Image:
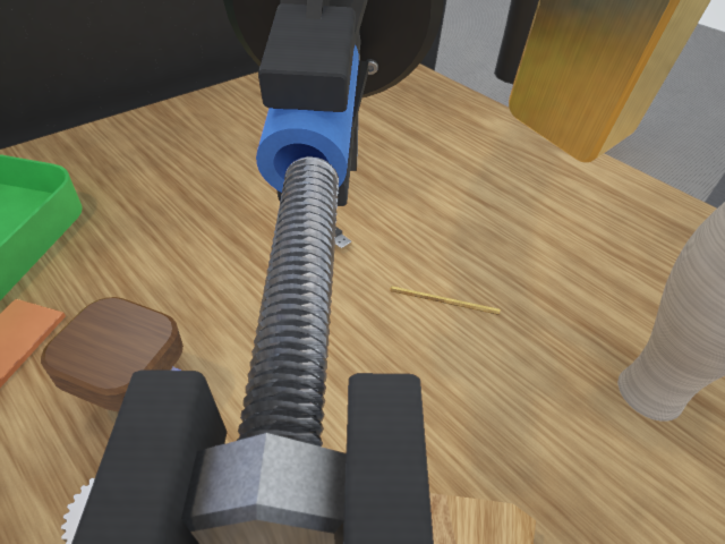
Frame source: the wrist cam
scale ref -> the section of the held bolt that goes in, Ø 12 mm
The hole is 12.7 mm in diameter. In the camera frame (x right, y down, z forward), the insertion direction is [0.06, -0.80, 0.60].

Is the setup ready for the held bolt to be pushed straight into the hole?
Not yet. Swing the held bolt's back end 6 degrees away from the camera, pivoting on its leading end. Shift the held bolt 2.7 mm left and 2.2 mm away from the camera. Then guide it straight in.
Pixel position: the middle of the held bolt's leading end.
(311, 178)
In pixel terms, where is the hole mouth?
(301, 165)
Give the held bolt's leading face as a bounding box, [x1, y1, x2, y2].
[285, 156, 338, 198]
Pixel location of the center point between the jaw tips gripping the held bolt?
(283, 404)
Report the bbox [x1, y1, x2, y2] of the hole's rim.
[273, 143, 329, 186]
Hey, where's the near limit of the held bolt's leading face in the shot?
(316, 156)
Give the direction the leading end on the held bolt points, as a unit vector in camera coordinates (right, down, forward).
[0.01, -0.74, 0.68]
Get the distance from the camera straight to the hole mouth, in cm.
11.8 cm
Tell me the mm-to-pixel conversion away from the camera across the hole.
3.3
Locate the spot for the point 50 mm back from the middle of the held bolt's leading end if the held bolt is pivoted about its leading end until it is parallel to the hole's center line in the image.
(275, 394)
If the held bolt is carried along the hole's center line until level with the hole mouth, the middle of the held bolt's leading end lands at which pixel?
(314, 161)
